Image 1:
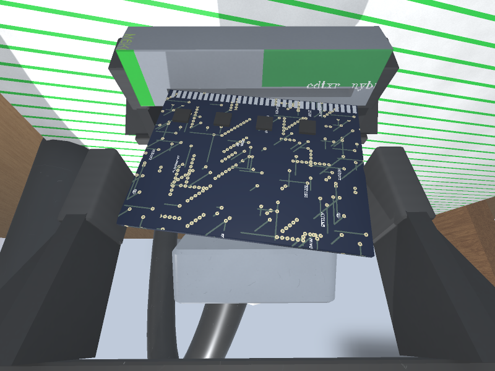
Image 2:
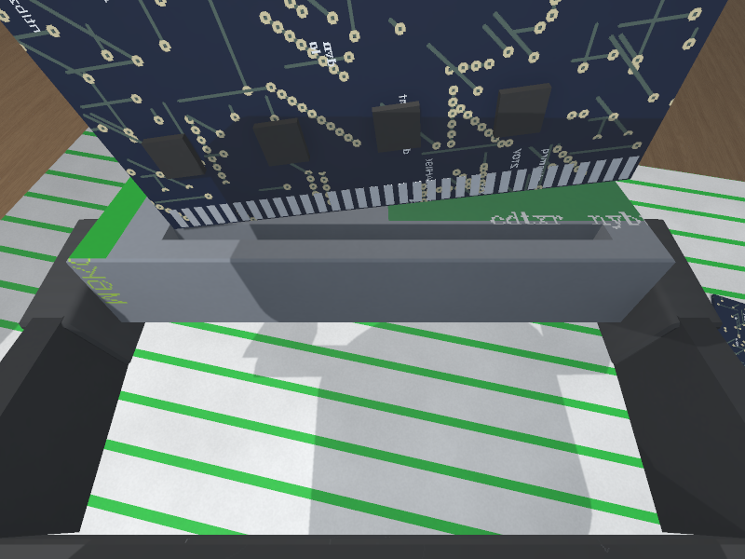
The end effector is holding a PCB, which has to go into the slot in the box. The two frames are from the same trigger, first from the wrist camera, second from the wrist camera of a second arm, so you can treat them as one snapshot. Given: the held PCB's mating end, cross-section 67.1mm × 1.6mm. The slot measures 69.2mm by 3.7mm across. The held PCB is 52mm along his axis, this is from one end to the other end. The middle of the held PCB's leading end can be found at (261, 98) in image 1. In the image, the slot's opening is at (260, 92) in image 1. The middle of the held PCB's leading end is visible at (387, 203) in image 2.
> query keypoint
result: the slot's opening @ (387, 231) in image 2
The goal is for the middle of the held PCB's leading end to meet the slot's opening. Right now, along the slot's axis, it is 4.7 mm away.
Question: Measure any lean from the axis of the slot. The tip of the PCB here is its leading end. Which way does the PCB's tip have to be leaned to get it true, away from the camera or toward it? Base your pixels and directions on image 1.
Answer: Away

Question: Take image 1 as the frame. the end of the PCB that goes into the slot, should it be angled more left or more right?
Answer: left

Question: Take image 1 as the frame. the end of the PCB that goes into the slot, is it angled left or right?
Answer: right

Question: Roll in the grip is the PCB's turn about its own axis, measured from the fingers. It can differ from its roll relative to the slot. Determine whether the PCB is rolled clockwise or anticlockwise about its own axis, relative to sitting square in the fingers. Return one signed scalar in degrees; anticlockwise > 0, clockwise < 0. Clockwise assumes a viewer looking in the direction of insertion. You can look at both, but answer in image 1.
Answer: 0

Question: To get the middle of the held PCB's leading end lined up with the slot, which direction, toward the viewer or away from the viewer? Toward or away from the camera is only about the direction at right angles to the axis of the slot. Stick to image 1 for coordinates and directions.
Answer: Away

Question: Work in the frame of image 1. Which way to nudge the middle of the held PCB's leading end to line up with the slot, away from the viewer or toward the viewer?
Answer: Away
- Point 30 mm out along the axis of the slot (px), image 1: (264, 154)
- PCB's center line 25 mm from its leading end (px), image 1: (252, 155)
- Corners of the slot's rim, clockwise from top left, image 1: (166, 88), (354, 88), (351, 96), (169, 97)
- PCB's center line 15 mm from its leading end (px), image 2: (374, 105)
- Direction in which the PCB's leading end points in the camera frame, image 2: [0.14, 0.58, 0.80]
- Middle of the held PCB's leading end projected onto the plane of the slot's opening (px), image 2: (386, 227)
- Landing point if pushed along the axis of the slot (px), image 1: (260, 90)
